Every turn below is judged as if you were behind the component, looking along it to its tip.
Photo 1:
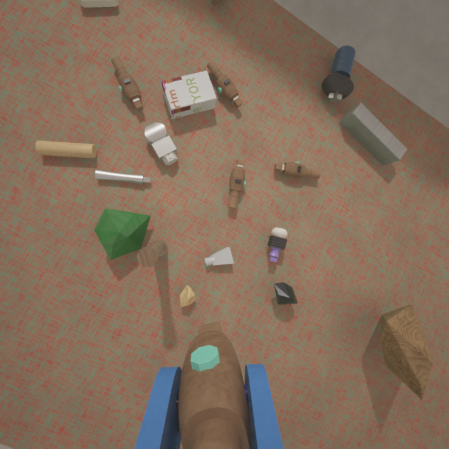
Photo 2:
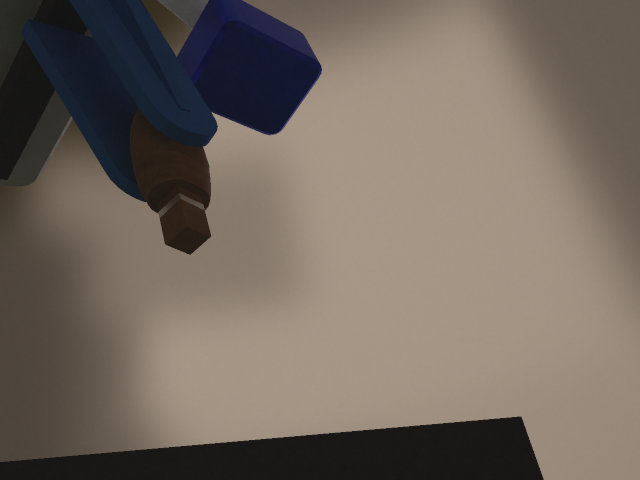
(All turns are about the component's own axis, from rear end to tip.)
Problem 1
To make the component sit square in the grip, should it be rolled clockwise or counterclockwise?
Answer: Clockwise
